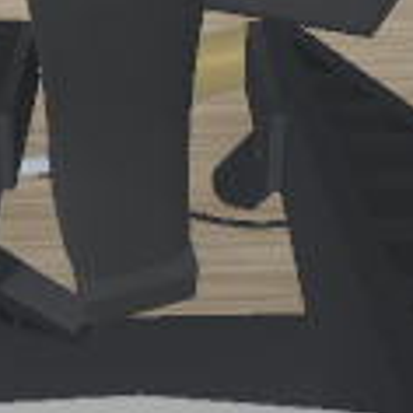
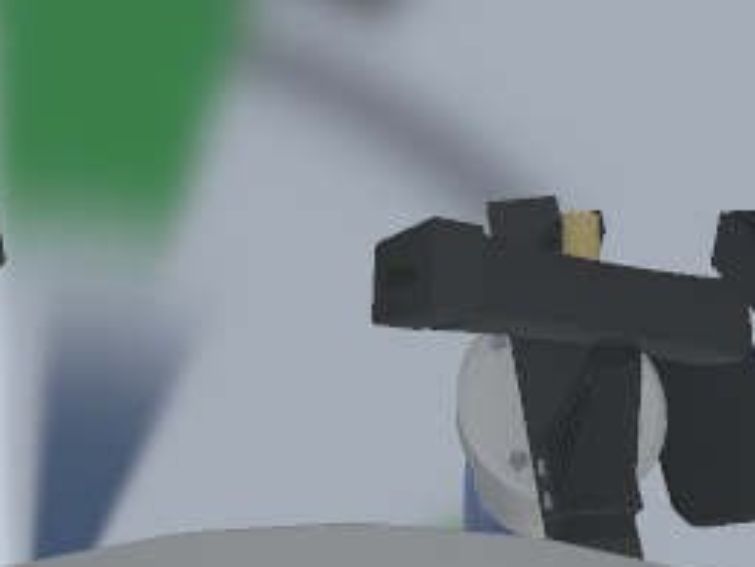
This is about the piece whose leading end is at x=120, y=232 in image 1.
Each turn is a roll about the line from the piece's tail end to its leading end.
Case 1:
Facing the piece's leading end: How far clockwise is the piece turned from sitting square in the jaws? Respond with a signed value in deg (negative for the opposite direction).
16
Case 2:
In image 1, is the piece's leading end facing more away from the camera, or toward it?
Away
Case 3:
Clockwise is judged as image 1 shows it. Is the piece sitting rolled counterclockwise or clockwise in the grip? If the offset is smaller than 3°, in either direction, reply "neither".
Counterclockwise
